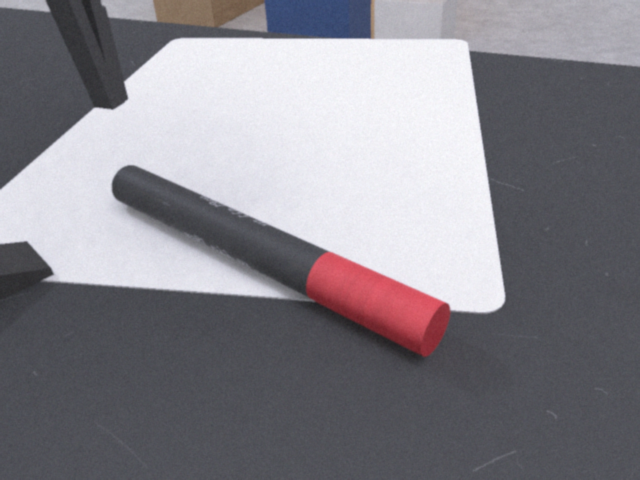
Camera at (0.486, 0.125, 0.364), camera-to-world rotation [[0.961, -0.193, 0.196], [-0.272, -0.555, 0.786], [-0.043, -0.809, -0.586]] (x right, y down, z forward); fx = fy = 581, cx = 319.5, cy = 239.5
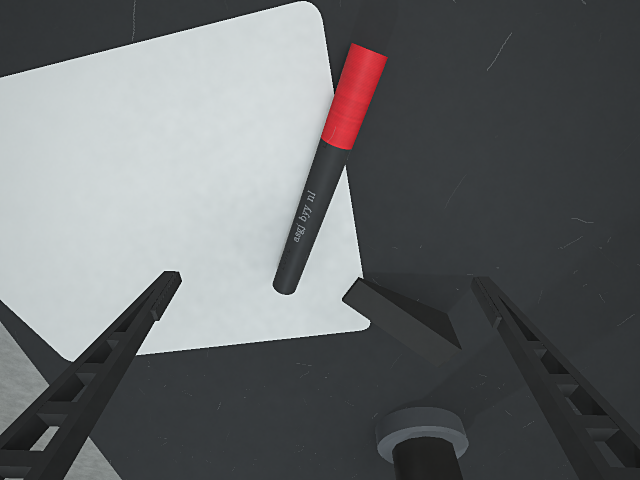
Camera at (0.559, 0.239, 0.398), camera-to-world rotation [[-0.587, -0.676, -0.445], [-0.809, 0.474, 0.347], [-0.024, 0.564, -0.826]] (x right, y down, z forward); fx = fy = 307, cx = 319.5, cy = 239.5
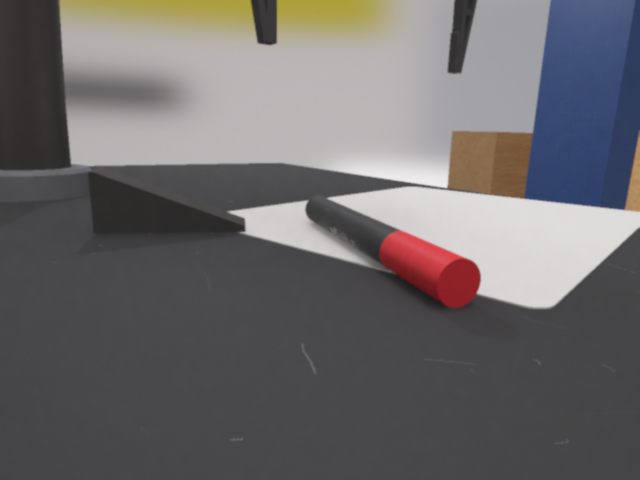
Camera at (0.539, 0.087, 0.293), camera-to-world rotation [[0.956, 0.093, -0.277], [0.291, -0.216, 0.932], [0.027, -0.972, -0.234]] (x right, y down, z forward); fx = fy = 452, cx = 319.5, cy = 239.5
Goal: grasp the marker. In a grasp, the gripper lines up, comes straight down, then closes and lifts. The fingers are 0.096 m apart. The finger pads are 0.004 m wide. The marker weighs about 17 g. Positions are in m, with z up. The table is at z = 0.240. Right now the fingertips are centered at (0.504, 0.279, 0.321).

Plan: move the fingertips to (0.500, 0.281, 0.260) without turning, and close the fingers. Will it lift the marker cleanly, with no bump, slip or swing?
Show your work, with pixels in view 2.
Open fingertips: (232, 202) and (423, 205)
Their height above the table: 0.020 m
Way in: clear.
Between the pads: nothing. They close 0.004 m short of it.
Answer: No

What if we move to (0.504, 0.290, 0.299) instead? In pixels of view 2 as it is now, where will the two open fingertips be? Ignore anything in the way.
(184, 250) and (422, 254)

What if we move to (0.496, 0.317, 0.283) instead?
(175, 268) and (370, 271)

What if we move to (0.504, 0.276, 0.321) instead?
(187, 272) and (480, 277)

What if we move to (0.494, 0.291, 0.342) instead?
(156, 358) and (471, 365)
